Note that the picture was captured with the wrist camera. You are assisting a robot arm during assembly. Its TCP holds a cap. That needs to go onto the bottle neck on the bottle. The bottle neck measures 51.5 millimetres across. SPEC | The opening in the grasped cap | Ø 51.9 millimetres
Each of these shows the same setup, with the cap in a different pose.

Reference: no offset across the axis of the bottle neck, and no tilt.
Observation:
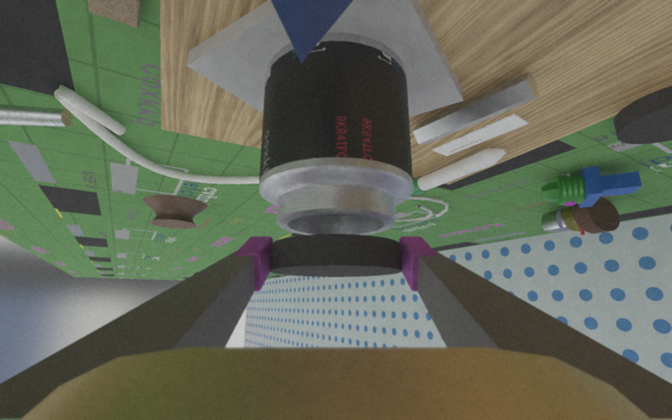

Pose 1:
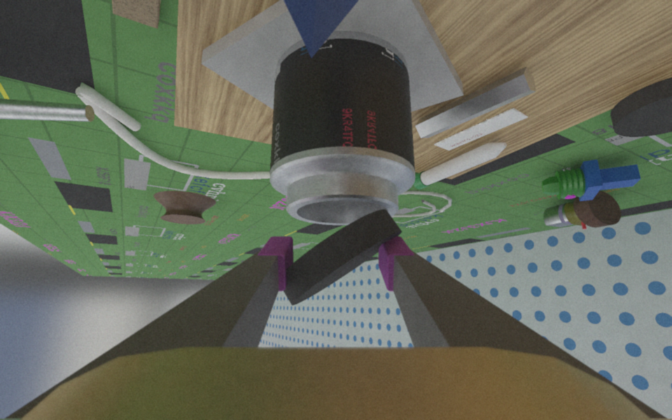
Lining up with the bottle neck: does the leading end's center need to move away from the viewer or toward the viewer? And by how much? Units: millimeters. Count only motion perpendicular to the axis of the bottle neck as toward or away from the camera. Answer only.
away, 7.3 mm

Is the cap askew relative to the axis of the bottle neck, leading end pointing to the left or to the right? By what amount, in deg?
left, 33 degrees

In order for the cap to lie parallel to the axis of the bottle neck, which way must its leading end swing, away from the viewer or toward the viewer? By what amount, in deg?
toward, 1 degree

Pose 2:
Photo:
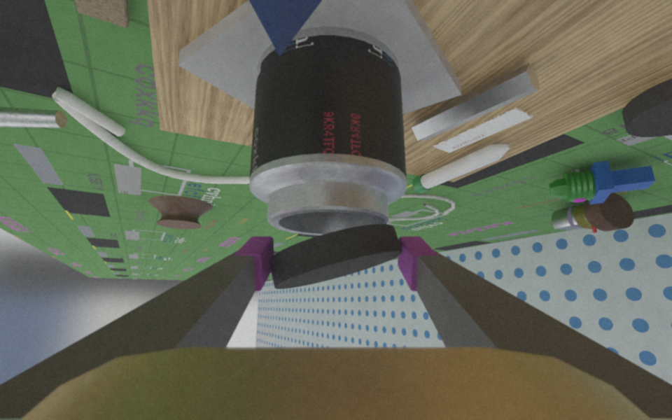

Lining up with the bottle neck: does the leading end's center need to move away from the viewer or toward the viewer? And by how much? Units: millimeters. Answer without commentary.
toward, 2.9 mm

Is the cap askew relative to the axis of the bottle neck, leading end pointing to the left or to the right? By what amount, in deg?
left, 15 degrees

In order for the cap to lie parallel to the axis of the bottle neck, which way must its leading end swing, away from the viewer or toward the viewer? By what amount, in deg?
toward, 2 degrees

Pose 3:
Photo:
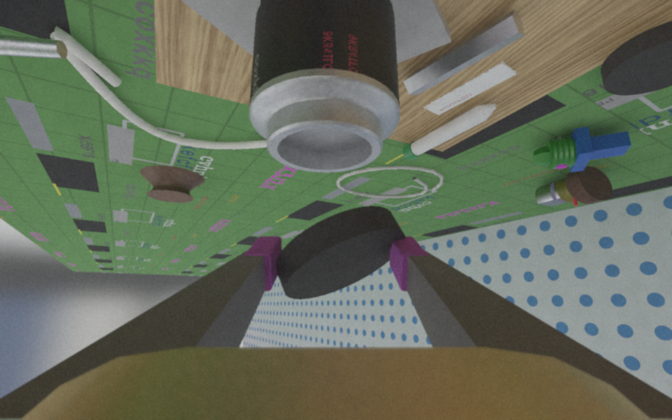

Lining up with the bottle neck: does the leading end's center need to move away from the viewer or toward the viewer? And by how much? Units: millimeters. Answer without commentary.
toward, 5.8 mm

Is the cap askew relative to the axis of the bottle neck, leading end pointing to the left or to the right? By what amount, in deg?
left, 24 degrees

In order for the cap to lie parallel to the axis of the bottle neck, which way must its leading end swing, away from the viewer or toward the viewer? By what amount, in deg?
toward, 15 degrees

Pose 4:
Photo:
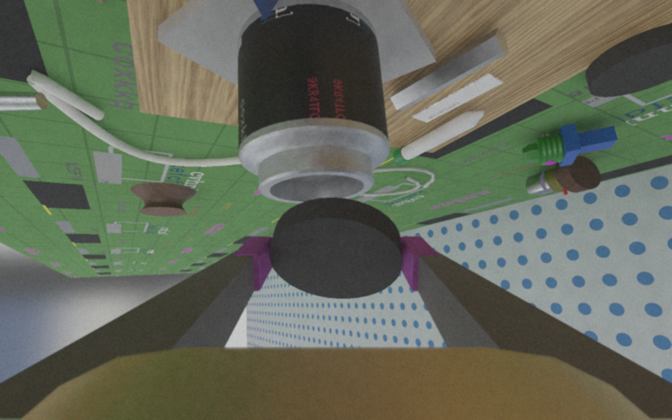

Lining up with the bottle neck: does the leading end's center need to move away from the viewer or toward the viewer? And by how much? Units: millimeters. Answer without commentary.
toward, 0.1 mm

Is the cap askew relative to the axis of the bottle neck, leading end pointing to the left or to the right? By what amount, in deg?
right, 9 degrees

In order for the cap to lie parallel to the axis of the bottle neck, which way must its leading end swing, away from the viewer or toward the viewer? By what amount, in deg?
toward, 32 degrees

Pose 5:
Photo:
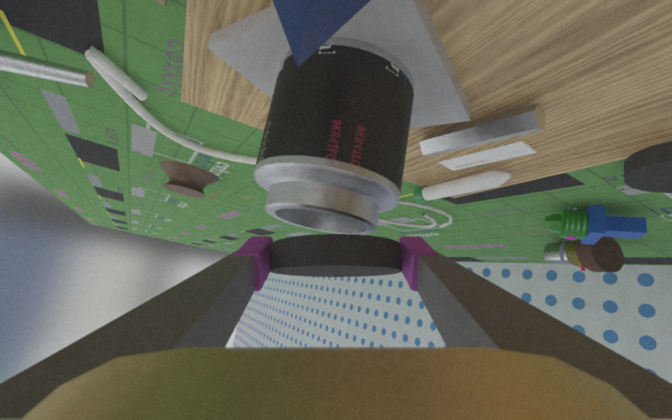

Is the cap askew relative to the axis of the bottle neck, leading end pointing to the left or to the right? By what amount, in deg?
left, 10 degrees

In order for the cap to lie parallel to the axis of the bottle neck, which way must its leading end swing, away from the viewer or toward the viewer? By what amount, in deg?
toward, 2 degrees

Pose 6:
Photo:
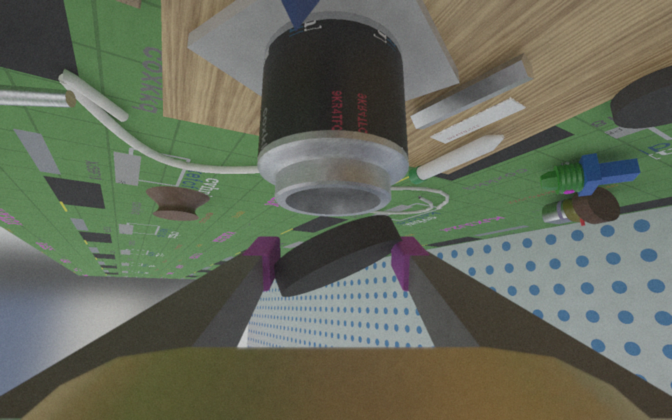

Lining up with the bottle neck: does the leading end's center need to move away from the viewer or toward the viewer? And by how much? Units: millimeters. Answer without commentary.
0.0 mm

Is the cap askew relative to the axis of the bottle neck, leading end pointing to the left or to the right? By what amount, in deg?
left, 24 degrees

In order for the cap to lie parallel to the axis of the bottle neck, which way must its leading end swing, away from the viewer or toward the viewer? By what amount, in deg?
toward, 4 degrees

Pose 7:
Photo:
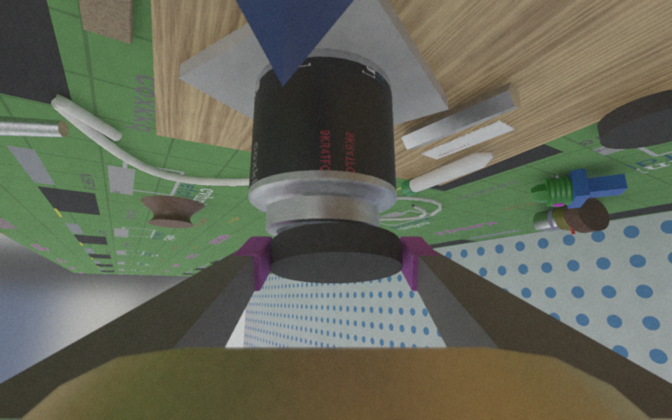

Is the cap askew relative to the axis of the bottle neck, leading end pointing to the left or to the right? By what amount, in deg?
0 degrees

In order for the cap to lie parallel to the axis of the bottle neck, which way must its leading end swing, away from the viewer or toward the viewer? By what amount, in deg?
toward, 9 degrees
